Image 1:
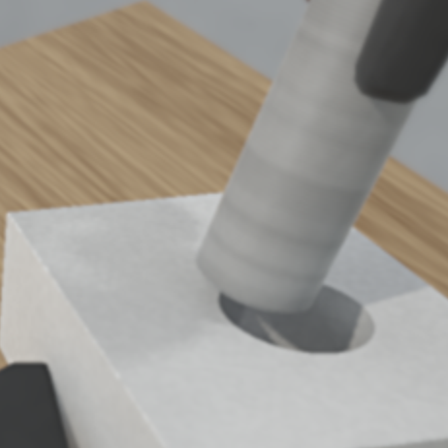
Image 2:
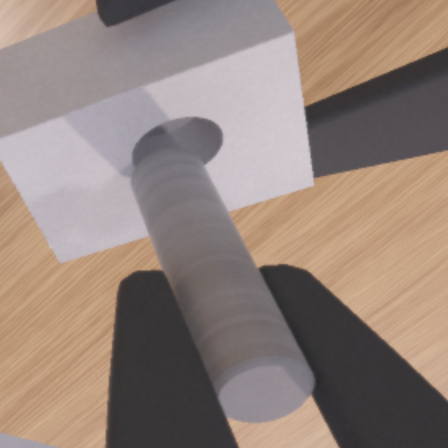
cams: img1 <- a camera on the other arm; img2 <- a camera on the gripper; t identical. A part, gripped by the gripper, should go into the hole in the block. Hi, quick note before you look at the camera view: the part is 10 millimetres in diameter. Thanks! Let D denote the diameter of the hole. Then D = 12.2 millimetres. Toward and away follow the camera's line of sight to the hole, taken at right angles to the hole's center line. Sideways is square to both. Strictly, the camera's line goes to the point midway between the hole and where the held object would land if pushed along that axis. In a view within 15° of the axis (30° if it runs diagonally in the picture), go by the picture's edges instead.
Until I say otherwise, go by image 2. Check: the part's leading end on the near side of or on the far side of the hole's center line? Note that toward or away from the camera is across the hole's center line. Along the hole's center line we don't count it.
Far side
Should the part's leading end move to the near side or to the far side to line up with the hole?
Near side
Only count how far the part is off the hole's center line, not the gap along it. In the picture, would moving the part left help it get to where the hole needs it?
No
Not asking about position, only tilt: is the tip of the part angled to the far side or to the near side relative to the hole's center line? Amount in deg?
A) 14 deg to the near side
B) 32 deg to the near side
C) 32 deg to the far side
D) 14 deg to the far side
D
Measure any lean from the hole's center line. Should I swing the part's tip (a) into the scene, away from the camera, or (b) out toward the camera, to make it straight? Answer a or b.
b
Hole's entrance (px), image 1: [294, 311]
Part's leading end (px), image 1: [249, 284]
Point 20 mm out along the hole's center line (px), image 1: [345, 91]
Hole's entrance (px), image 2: [177, 148]
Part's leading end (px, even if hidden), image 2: [166, 175]
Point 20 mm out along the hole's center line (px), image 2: [228, 271]
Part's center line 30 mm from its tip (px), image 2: [239, 339]
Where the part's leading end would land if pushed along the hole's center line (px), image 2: [163, 167]
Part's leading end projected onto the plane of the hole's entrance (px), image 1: [246, 299]
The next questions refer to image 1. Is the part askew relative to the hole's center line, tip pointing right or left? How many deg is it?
Left, 12 deg
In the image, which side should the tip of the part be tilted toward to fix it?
Right
